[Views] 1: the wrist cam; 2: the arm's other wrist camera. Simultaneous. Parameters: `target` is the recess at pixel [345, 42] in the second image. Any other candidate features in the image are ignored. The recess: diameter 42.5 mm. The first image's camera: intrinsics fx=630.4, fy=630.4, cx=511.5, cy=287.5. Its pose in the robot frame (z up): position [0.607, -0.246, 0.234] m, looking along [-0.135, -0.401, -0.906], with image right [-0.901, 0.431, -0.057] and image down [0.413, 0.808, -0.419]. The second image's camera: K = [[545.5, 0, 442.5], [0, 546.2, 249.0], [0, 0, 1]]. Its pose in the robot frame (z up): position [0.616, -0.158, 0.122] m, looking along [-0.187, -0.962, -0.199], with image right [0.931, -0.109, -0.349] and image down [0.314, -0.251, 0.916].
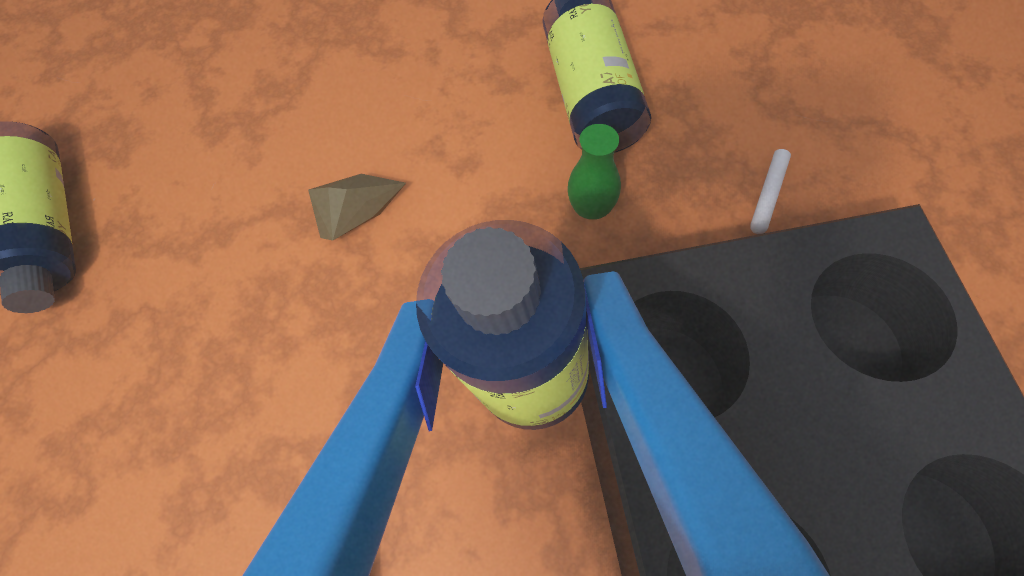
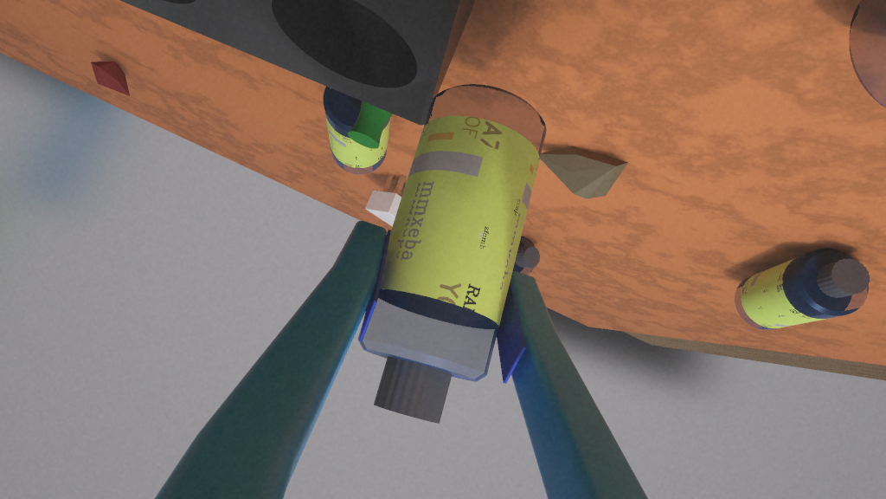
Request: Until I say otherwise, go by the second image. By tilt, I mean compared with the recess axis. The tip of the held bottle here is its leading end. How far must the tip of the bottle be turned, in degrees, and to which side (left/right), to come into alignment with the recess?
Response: 4 degrees, right
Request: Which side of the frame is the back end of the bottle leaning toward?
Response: Right
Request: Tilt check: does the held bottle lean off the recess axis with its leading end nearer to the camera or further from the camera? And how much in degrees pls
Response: 4° further
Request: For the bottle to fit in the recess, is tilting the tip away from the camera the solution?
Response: No
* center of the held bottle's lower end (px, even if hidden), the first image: (532, 373)
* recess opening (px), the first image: (677, 354)
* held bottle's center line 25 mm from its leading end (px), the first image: (523, 353)
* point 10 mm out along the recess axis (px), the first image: (684, 343)
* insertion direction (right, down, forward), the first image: [0.06, 0.42, 0.91]
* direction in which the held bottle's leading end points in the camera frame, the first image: [0.12, 0.34, 0.93]
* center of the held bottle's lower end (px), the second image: (489, 115)
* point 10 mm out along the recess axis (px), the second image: (331, 73)
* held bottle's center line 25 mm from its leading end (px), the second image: (467, 195)
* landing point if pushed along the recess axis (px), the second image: (492, 107)
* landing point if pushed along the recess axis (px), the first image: (533, 376)
